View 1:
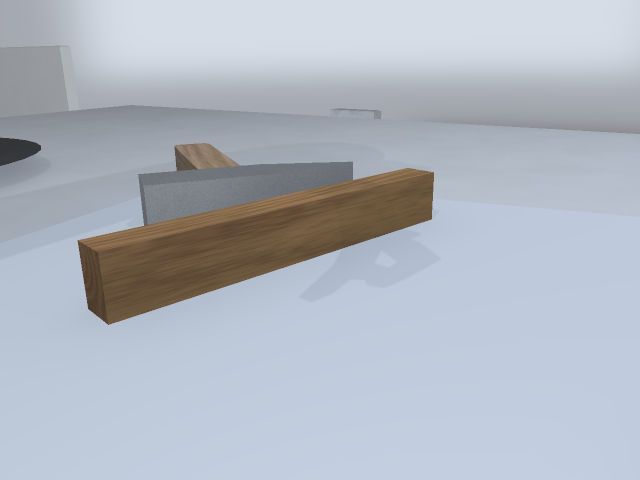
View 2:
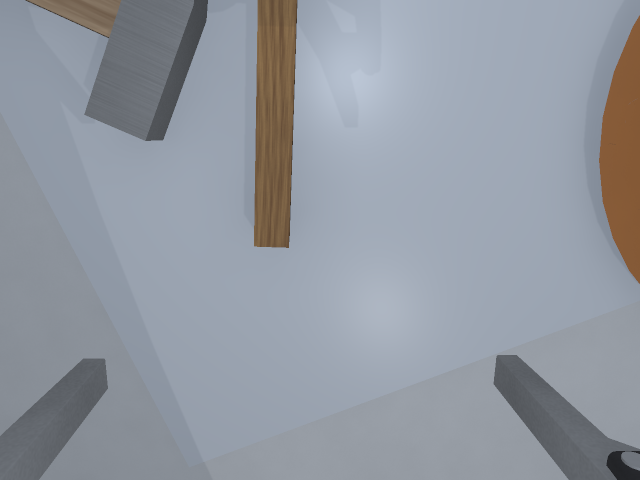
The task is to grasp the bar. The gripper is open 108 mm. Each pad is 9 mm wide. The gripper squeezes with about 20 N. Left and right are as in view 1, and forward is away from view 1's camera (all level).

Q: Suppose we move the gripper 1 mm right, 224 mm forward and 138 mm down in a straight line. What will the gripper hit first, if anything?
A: The hammer
